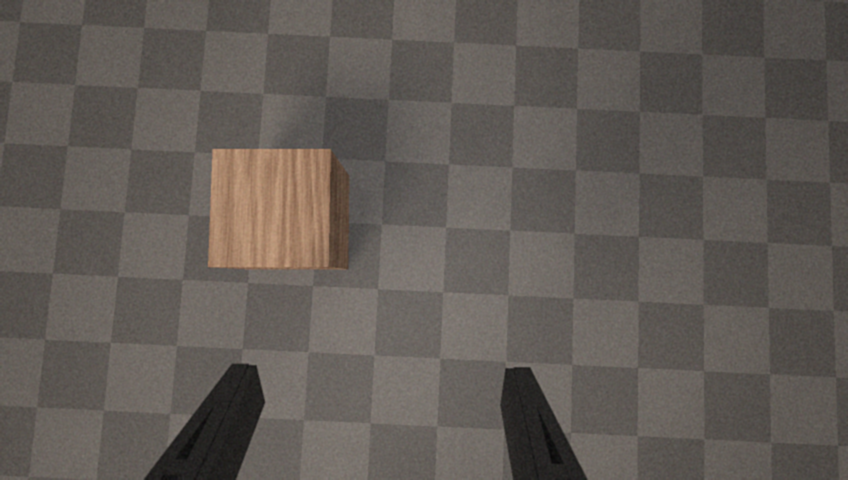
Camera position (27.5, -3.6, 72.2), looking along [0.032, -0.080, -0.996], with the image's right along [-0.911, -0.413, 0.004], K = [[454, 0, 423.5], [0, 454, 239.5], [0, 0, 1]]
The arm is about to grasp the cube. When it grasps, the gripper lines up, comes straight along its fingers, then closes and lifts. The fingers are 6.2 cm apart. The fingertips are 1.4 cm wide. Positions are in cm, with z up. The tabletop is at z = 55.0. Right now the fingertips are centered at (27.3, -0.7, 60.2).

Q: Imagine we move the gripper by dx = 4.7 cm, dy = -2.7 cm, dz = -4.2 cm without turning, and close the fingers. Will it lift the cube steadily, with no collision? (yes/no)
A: yes

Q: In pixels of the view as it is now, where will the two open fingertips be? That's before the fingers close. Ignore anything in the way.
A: (216, 231) and (390, 233)

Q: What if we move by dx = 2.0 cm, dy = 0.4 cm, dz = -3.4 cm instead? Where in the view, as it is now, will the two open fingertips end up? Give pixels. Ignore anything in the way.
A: (239, 344) and (425, 347)
